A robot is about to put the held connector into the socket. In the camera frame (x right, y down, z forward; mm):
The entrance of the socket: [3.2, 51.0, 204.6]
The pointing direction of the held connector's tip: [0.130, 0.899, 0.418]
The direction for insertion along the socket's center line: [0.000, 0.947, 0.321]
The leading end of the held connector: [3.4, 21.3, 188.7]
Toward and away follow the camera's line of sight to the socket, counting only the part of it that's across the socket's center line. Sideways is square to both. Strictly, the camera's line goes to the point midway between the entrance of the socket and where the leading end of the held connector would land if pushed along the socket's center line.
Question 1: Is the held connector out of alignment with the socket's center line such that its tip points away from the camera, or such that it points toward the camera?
away

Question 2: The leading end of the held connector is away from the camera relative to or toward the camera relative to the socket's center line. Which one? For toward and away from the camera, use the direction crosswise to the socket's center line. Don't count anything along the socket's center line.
toward

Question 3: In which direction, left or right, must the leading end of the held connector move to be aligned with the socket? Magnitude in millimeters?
0 mm

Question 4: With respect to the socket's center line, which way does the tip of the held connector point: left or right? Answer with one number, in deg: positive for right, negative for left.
7.4
